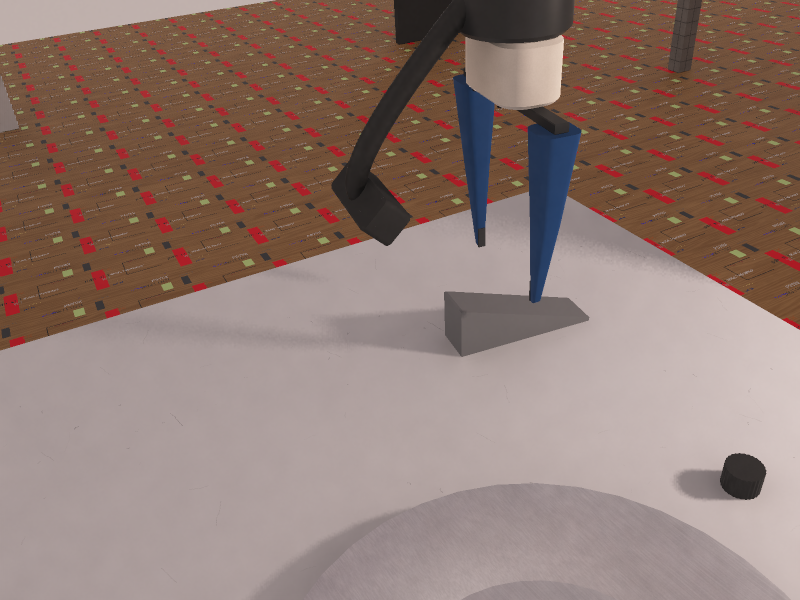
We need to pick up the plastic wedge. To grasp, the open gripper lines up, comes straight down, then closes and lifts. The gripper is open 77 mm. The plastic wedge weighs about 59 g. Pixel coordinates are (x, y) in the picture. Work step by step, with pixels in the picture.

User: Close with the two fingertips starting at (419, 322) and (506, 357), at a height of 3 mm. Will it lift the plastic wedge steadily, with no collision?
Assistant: Way in: clear.
The fingers overlap it by 35 mm from their tips.
They meet a corner or a slope.
That's too steep for friction to hold.
Answer: No.
